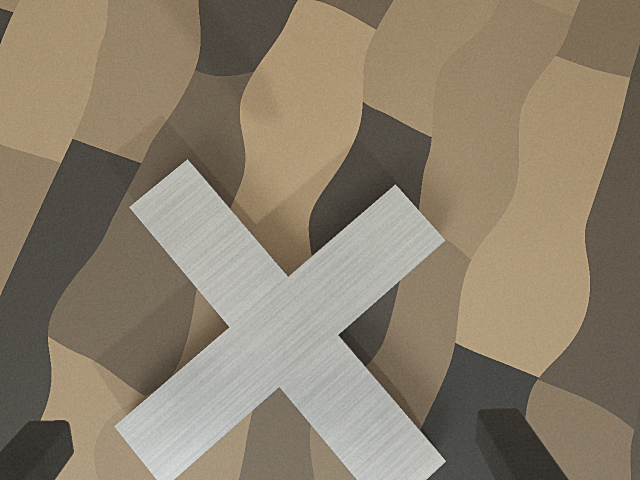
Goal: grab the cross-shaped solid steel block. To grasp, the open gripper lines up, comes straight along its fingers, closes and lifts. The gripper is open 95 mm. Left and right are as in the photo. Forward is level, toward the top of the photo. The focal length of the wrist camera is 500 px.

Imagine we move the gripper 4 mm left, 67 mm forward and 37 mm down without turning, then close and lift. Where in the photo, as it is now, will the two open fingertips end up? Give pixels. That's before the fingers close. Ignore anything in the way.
(126, 190) and (419, 184)

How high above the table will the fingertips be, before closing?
25 mm

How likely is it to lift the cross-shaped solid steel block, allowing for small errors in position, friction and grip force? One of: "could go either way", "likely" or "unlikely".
unlikely

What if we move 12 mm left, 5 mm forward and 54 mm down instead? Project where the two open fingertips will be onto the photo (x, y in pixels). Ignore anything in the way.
(113, 377) and (389, 370)

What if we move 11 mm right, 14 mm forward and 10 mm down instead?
(138, 369) and (503, 360)

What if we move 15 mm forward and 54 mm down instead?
(150, 346) and (424, 340)

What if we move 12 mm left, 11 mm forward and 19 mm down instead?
(65, 374) and (409, 366)

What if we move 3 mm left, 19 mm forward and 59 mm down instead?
(145, 335) and (412, 328)
